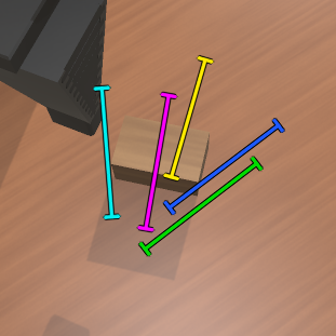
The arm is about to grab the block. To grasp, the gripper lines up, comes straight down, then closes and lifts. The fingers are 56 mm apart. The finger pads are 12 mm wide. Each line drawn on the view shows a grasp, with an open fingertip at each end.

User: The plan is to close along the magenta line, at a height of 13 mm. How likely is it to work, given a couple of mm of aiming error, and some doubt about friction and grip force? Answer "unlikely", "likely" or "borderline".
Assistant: likely
